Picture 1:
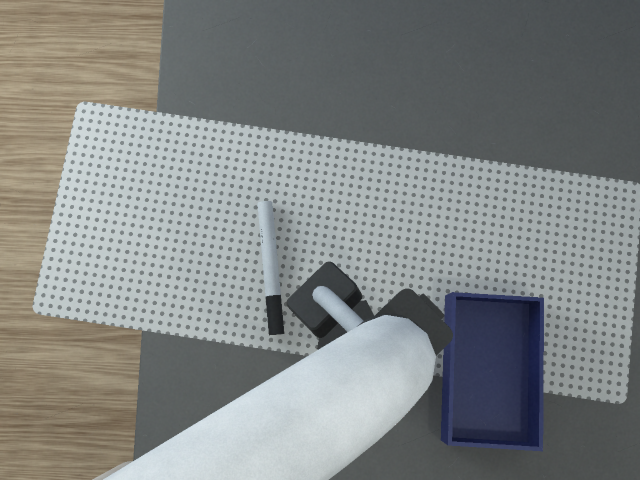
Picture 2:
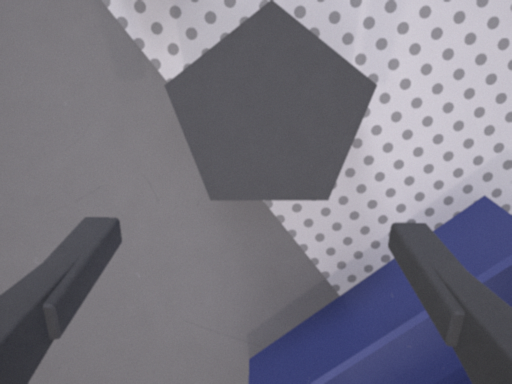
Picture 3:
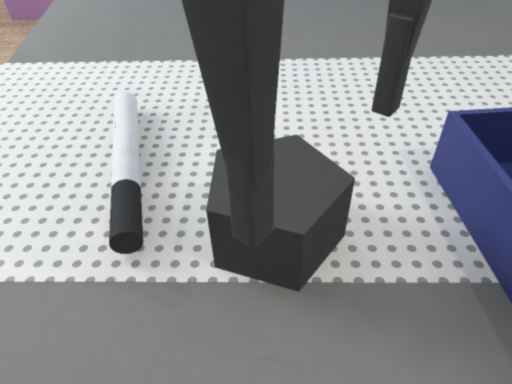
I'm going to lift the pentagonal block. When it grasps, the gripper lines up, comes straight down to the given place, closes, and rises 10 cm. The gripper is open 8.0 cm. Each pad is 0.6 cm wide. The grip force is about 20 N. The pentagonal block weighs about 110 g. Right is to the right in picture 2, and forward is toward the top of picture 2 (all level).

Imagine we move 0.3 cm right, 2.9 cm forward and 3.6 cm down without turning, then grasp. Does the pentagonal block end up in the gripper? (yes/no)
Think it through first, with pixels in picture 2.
Open fingertips: (151, 110) and (377, 115)
Their height above the table: 3.0 cm
Way in: clear.
The fingers overlap it by 0.9 cm from their tips.
Width at the pads: 6.3 cm
Once gripped, the pads press on it about 20° from head-on.
Weight: about 110 g
Center of mass: (268, 108), 0.1 cm horizontally from the middle of where it's gripped
The pads can hold that.
Answer: yes
